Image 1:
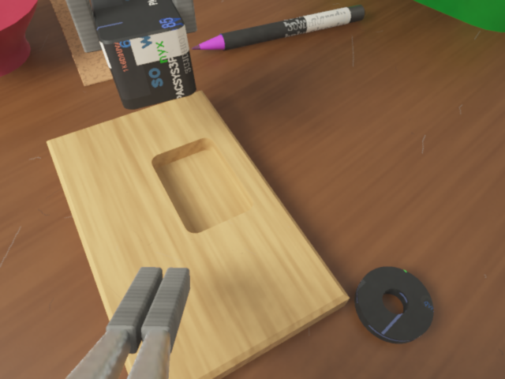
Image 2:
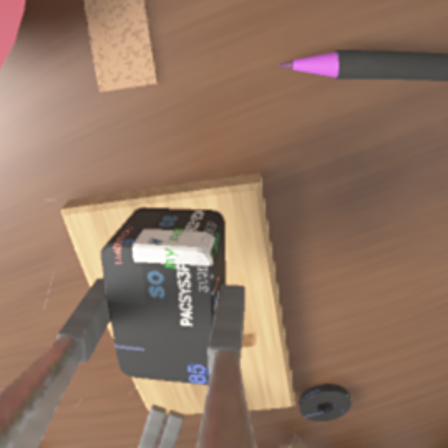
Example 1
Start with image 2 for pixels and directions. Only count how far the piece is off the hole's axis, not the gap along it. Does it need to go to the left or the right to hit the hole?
right

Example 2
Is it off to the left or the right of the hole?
left

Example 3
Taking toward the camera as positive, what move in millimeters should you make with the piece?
-35.5 mm

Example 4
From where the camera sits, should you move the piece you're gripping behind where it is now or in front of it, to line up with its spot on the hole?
Behind

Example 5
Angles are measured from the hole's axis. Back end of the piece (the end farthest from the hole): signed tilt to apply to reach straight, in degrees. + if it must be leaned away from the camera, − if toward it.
7°

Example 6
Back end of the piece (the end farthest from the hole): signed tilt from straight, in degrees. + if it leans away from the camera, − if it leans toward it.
-7°

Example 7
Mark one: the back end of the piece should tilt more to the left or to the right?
right

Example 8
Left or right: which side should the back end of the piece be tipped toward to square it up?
Right

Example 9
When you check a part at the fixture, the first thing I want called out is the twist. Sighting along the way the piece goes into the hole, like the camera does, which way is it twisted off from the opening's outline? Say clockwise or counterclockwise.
clockwise
